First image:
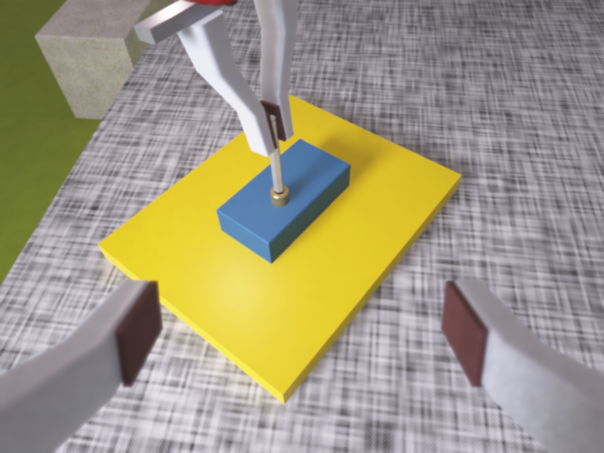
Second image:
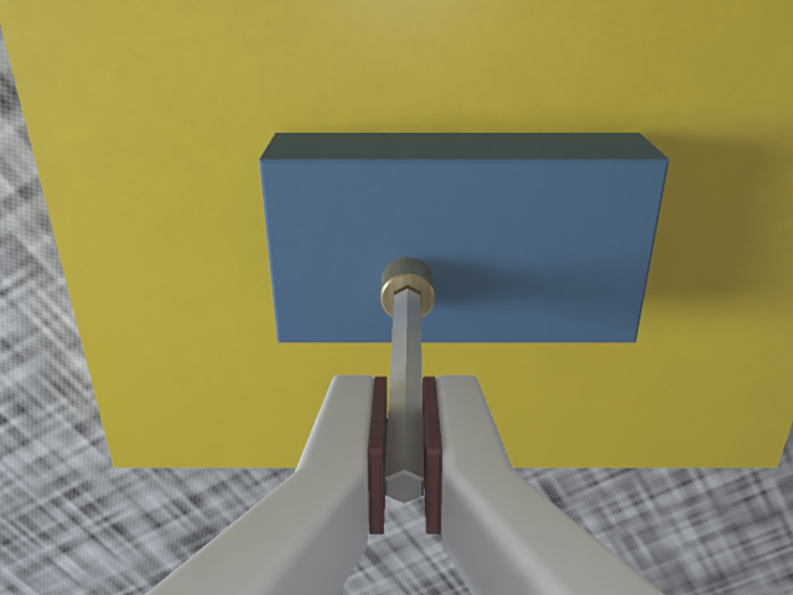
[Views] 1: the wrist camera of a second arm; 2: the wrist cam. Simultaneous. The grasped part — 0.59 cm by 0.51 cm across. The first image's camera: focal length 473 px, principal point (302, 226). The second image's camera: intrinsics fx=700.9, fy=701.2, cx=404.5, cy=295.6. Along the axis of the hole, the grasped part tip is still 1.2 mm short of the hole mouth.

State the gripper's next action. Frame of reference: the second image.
It's lined up and straight, so guide it straight in.

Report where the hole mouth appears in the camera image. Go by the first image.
(279, 190)

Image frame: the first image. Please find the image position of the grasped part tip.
(279, 189)

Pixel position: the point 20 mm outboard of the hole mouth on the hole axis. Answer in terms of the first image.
(276, 165)

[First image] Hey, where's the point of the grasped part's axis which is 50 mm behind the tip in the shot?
(271, 120)

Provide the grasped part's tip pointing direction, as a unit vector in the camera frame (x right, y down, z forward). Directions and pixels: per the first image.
[0.04, 0.61, 0.79]

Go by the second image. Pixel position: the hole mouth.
(407, 298)

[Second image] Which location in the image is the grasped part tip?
(407, 301)

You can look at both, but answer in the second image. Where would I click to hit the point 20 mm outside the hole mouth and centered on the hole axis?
(408, 354)

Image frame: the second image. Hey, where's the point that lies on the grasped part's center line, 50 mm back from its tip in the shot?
(404, 480)

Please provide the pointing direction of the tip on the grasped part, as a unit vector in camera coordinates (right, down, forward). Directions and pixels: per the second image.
[0.01, -0.47, 0.88]

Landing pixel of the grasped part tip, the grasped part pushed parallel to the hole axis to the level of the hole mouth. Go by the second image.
(407, 298)

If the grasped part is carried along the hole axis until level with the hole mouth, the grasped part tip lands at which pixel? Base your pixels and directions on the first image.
(279, 190)
